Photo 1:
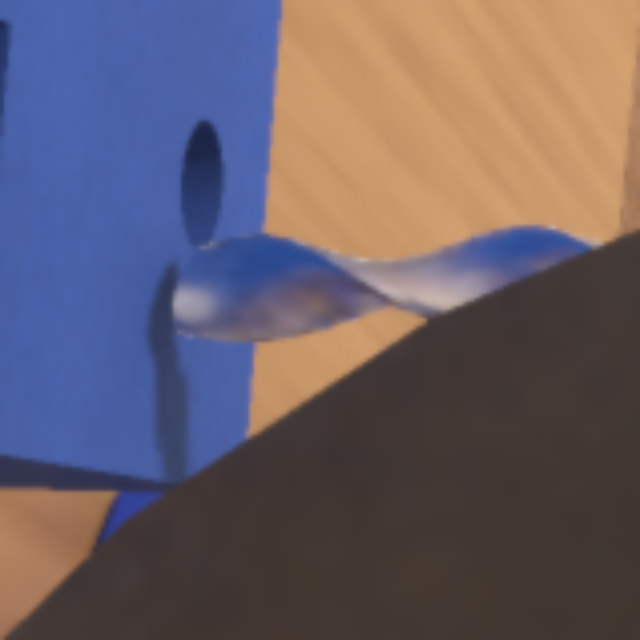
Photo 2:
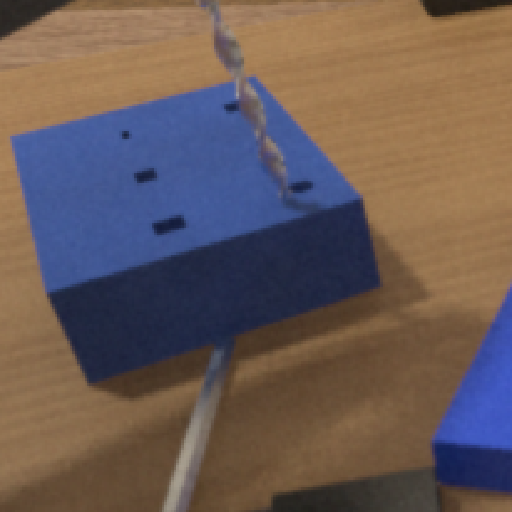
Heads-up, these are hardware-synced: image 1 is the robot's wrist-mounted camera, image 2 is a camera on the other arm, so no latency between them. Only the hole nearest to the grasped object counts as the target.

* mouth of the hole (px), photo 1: (202, 184)
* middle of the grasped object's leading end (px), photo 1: (189, 290)
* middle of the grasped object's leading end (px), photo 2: (285, 196)
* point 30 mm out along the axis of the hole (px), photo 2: (263, 43)

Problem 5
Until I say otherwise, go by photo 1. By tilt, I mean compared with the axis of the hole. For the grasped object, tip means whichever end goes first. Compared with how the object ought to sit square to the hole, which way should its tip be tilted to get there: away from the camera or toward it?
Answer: Toward it

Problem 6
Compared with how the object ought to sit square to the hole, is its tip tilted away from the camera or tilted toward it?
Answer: Away from the camera
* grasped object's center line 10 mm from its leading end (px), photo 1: (422, 282)
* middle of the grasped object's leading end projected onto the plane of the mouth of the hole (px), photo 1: (160, 289)

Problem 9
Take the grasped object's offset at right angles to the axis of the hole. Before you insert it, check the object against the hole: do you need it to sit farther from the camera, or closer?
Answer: Farther

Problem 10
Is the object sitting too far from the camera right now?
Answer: No
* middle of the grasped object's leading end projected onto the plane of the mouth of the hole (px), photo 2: (286, 202)
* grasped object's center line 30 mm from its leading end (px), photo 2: (228, 51)
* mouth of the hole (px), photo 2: (300, 186)

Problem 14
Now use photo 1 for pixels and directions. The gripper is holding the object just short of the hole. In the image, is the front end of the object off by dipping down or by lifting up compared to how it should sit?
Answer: down

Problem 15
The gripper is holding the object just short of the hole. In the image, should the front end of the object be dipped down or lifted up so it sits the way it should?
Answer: up

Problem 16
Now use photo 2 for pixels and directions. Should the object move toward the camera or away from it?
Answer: away
